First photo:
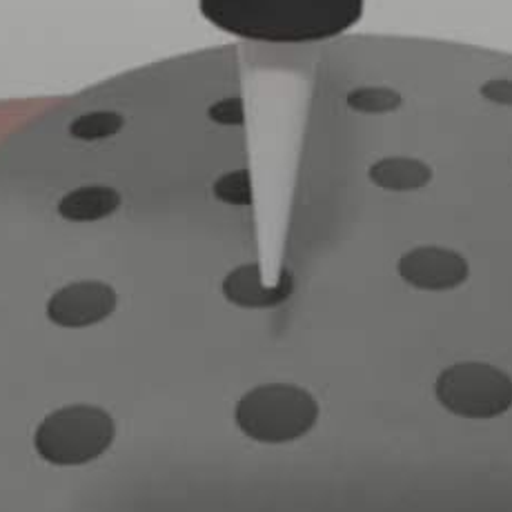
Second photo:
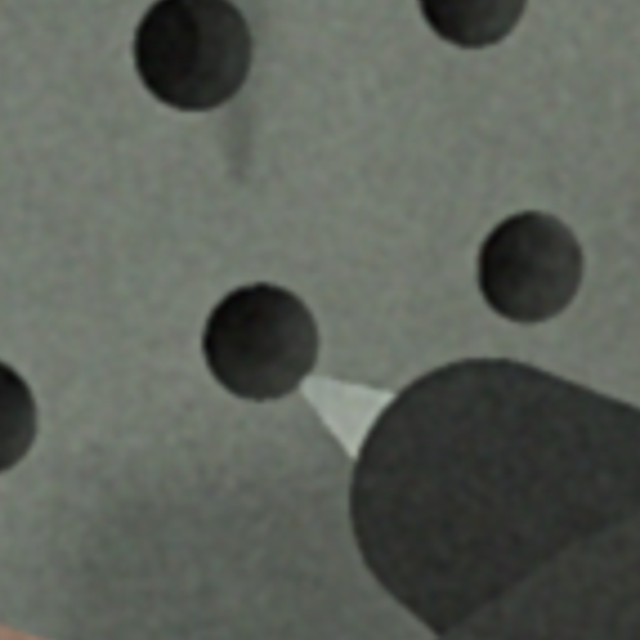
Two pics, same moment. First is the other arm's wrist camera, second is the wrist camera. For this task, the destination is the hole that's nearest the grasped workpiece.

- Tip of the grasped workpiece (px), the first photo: (269, 282)
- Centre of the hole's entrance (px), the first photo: (276, 412)
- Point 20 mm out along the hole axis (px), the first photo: (269, 319)
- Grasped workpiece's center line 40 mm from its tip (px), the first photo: (279, 31)
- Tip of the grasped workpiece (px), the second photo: (312, 386)
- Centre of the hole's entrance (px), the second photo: (261, 342)
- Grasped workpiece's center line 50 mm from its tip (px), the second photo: (517, 515)
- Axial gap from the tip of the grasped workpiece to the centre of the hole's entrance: 26 mm
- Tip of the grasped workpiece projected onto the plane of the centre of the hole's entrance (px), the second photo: (262, 334)
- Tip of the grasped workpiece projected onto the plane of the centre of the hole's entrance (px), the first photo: (278, 407)
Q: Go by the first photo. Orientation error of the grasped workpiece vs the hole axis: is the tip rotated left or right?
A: Left
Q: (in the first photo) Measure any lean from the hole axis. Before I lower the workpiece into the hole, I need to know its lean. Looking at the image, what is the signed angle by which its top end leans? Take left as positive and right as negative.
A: -4°
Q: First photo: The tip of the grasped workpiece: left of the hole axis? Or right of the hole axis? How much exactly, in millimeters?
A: 0 mm
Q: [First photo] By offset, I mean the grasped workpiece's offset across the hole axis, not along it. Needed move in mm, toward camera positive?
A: 1 mm
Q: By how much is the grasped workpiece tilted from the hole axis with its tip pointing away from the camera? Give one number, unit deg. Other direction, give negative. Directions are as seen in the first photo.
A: -1
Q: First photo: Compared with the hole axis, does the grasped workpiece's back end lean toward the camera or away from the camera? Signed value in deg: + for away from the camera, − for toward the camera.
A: 1
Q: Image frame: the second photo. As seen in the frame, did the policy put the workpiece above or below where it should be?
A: Above
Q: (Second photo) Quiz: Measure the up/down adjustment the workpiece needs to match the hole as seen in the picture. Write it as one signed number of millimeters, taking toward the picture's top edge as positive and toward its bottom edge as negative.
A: -1 mm
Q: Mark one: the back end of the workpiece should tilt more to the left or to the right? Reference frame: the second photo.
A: left
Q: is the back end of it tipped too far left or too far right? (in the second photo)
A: right
